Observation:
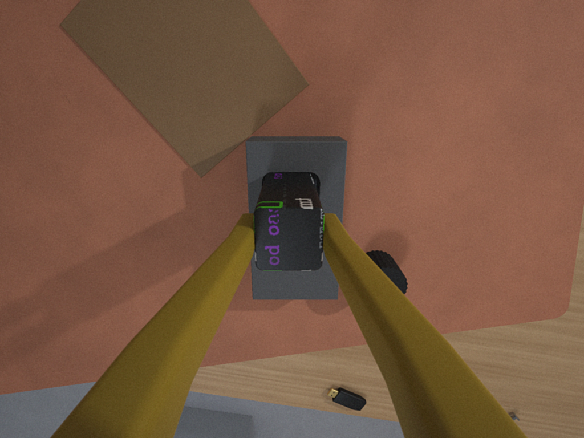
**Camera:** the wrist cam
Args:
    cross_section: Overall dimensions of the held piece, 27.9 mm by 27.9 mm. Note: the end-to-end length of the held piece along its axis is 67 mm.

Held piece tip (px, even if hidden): (288, 195)
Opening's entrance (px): (290, 200)
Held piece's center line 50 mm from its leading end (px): (288, 225)
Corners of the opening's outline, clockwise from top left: (261, 171), (320, 171), (318, 227), (262, 227)
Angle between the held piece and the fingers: 0 deg
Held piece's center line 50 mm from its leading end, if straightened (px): (288, 225)
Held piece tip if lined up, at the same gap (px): (290, 200)
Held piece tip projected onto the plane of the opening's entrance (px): (288, 195)

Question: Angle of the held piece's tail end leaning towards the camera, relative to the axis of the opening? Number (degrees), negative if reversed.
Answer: 0

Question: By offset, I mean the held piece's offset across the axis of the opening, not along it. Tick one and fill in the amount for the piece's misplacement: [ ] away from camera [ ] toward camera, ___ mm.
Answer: Toward camera, 3.0 mm
